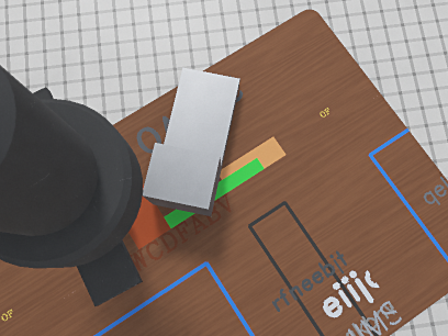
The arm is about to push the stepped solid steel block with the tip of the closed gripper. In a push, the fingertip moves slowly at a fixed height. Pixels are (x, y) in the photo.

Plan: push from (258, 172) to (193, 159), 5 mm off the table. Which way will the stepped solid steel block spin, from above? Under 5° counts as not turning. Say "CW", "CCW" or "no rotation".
no rotation
